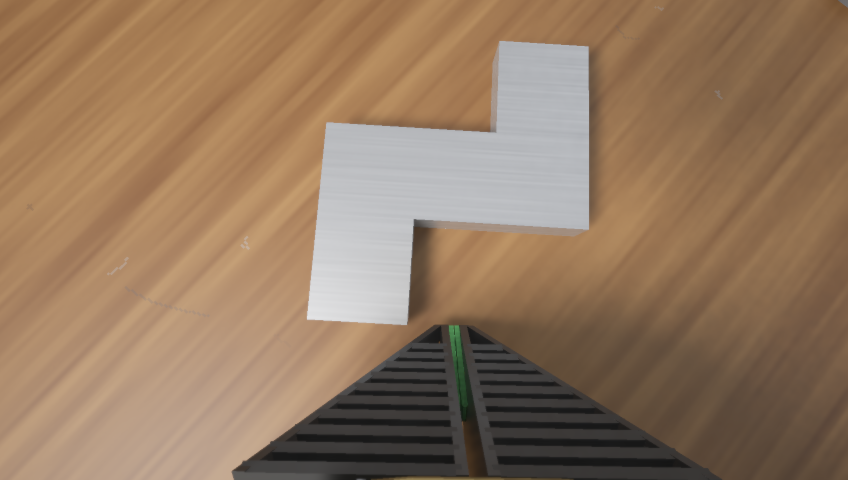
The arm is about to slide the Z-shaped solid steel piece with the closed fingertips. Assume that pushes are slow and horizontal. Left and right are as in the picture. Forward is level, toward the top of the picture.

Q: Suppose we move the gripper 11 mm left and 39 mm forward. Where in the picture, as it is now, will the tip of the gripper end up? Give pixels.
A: (411, 192)

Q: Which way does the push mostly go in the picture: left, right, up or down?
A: up

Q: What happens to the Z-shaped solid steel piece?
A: It slides, and turns clockwise by about 20° (seen from above).
